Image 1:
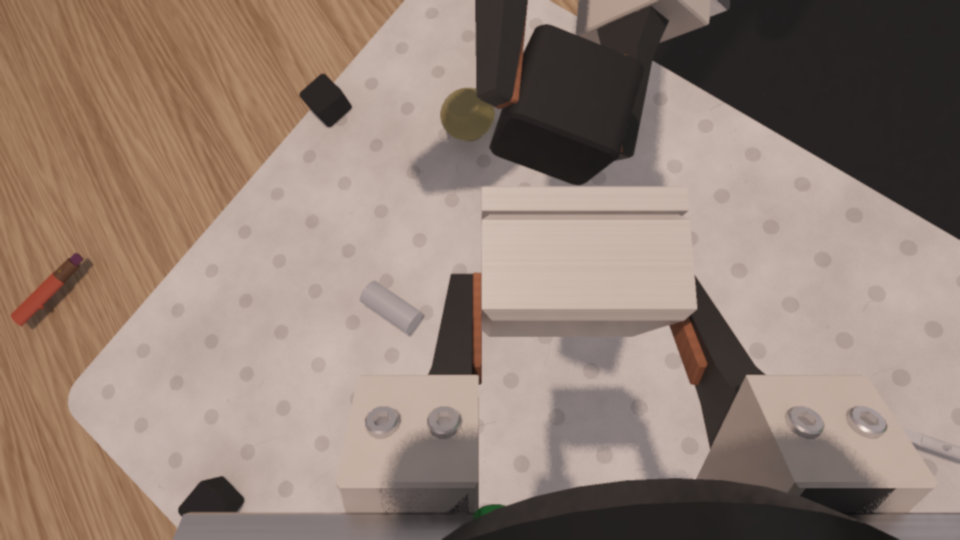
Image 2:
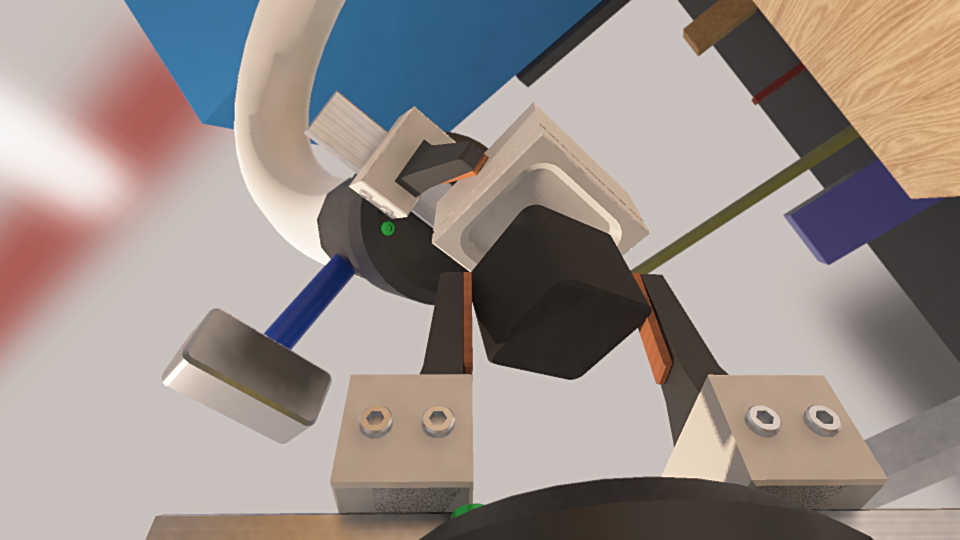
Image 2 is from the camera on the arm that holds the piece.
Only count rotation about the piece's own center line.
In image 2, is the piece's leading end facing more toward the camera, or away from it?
away
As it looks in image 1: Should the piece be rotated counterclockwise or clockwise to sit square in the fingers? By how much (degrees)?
clockwise, 32°
